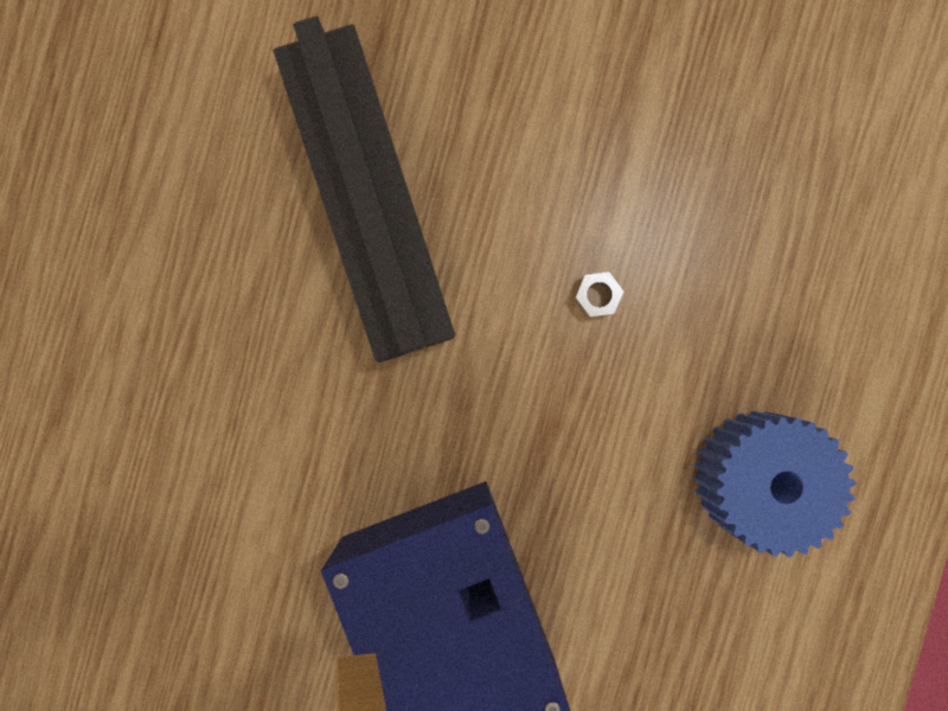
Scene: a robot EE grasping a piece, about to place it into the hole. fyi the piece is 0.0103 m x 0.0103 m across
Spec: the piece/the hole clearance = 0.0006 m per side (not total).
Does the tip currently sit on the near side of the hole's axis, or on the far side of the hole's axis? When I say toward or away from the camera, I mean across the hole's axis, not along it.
far side
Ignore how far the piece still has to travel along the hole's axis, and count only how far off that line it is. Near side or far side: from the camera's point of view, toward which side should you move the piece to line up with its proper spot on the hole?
Near side
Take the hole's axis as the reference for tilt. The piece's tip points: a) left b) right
a
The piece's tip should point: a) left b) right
b
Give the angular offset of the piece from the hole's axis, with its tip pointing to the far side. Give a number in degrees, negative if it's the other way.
6
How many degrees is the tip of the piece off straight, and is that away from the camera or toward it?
6°, away from the camera
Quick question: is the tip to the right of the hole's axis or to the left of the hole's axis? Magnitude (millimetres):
34.6 mm left
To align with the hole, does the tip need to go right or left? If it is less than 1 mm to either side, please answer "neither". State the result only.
right
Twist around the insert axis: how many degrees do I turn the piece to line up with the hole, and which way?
22°, counterclockwise
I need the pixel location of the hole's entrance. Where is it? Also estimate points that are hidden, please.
[479, 600]
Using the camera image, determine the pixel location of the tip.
[356, 674]
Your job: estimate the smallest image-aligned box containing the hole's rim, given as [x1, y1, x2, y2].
[458, 578, 501, 621]
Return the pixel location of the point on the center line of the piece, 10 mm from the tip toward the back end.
[358, 692]
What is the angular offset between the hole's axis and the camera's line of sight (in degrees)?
24
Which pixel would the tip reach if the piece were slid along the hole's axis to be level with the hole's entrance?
[376, 611]
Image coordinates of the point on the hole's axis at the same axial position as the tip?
[484, 660]
